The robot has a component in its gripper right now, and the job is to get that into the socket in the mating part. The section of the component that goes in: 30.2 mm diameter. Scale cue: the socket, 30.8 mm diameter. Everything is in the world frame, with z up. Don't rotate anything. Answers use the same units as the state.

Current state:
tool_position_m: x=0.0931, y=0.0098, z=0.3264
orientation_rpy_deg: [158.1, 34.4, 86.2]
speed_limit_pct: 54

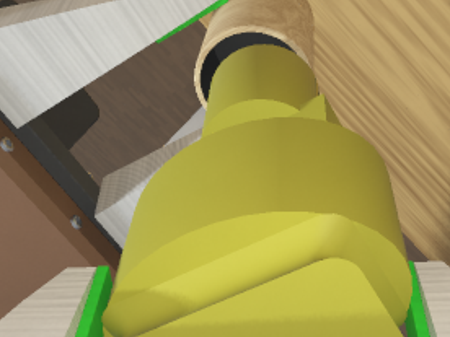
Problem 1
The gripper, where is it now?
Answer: x=0.0931, y=0.0098, z=0.3264
